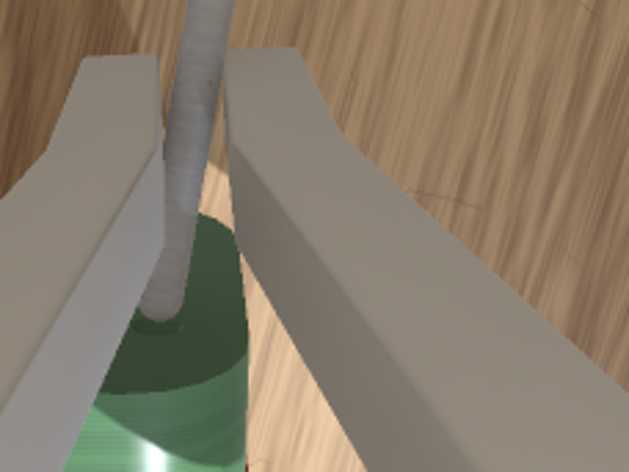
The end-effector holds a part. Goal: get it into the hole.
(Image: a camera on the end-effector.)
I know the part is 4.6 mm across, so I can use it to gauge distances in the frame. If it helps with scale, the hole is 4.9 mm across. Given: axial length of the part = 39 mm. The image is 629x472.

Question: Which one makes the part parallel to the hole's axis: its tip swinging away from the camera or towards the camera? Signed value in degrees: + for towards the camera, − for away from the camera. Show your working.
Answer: If it were straight, the part would be seen about 65° from end-on
It's seen about 75° from end-on
Its back end leans 75 - 65 = 10° away from the camera, so its tip points towards the camera
So: -10

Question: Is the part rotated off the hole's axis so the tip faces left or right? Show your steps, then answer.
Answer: Tip at x=156, y=319
30 mm back along its center line: x=207, y=21
If it were straight, that would be at x=160, y=25
The difference has a component of 47.6 px right
At about 10.42 px/mm, that's 47.6 / 10.42 = 4.6 mm
Its back end leans asin(4.6 / 30) = 9° that way, so its tip points left
So: Left

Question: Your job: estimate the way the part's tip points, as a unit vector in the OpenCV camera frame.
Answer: [-0.17, 0.98, 0.06]

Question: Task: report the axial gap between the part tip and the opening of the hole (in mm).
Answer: 0.3 mm

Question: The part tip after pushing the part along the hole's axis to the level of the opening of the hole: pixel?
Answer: x=156, y=322

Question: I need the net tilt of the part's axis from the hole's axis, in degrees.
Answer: 13°
